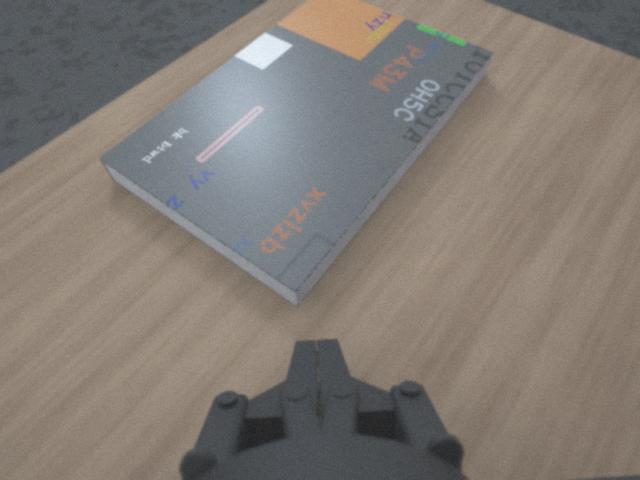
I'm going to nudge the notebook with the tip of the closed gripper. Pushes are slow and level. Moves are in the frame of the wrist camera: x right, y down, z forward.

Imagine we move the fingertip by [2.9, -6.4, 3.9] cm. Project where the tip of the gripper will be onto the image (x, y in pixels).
[393, 168]

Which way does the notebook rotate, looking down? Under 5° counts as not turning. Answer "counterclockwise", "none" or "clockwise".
none

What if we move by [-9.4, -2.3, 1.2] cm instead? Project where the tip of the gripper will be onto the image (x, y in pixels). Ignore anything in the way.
[27, 278]

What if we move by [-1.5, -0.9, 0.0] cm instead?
[266, 330]

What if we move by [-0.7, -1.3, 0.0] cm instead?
[293, 318]

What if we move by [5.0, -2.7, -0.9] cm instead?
[500, 273]
